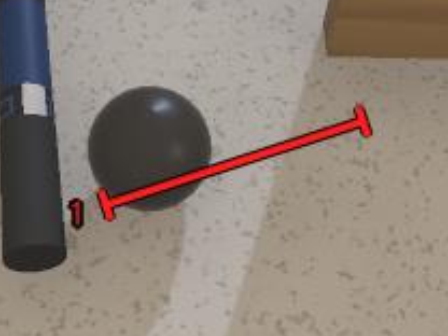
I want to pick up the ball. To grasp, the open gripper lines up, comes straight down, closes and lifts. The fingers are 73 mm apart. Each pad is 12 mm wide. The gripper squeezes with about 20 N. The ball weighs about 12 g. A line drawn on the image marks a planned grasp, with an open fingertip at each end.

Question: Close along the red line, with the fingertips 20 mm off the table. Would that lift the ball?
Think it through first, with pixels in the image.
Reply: Open fingertips: [105, 204] and [362, 121]
Way in: clear.
The fingers overlap it by 12 mm from their tips.
They only catch its edge, so the first finger pushes it aside.
Answer: No.
